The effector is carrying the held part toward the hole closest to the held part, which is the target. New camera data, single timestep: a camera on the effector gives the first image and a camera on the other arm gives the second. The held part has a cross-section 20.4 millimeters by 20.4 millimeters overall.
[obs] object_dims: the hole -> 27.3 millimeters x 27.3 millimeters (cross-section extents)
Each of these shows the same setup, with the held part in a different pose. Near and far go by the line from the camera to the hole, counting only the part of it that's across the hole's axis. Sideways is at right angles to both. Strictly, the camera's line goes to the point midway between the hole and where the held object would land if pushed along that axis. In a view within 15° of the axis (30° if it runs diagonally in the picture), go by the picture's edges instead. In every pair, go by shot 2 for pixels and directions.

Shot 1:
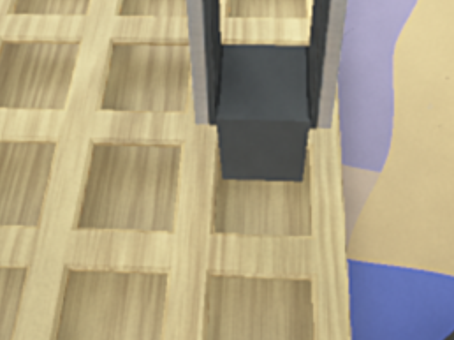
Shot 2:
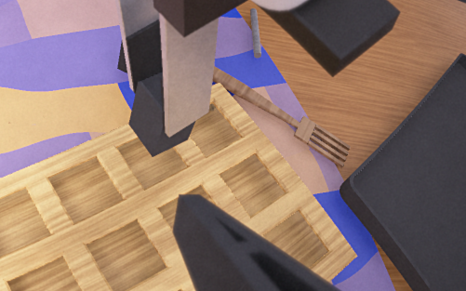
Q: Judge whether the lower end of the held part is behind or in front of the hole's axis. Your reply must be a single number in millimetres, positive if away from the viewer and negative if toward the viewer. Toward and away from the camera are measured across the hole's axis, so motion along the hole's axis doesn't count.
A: -2
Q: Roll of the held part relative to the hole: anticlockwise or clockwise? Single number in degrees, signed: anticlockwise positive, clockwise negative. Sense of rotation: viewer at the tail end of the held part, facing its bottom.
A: 0
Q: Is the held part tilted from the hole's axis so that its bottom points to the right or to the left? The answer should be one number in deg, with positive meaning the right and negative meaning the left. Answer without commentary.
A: 0
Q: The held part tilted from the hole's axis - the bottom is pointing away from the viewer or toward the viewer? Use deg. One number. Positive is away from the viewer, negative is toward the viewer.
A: 0
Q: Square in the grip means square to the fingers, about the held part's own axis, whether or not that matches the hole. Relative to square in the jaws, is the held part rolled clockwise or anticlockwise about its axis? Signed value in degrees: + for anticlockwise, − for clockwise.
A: 0
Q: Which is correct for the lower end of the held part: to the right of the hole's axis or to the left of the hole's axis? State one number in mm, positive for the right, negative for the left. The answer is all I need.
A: -1
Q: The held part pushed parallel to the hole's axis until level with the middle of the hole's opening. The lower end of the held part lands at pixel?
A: (149, 157)

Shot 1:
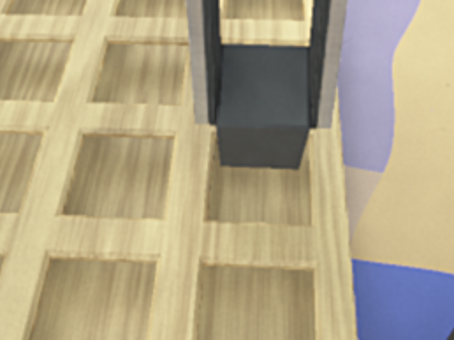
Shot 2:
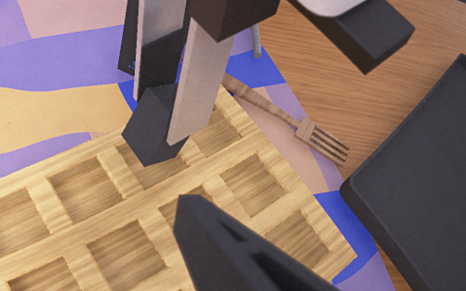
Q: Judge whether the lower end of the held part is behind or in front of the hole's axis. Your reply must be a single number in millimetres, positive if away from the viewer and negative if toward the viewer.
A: -5
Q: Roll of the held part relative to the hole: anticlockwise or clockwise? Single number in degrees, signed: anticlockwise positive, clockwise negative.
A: 0
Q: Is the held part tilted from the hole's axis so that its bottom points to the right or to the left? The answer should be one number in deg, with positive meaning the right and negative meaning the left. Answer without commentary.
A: -11
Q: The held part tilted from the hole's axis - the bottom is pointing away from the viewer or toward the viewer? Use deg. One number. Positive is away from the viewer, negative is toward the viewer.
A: -14
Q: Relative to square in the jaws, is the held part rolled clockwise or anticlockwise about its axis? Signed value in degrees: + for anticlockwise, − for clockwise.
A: 0
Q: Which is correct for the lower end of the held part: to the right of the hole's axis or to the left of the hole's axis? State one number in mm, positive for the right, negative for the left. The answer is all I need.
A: -4
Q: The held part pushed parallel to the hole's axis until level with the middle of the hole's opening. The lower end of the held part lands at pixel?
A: (143, 160)

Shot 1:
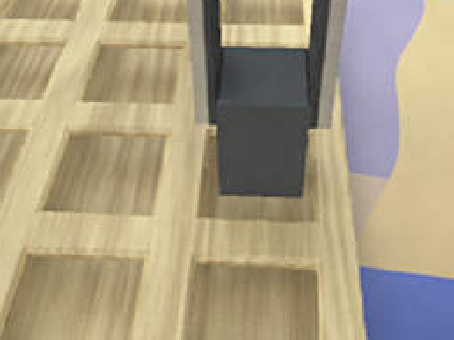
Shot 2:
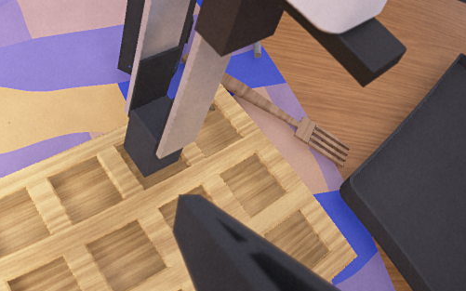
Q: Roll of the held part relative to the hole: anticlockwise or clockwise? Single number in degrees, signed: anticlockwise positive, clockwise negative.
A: 0
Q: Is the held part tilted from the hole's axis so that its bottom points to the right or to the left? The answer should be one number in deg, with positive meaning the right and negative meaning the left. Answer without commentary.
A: 0
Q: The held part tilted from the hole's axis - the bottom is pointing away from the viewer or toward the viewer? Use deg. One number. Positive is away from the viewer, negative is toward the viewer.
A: +1
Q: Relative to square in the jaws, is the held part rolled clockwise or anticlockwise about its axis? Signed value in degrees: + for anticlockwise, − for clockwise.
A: 0
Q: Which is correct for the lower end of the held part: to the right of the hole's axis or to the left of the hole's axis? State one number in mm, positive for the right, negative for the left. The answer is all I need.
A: -1
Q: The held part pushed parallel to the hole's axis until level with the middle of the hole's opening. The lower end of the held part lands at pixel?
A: (149, 155)
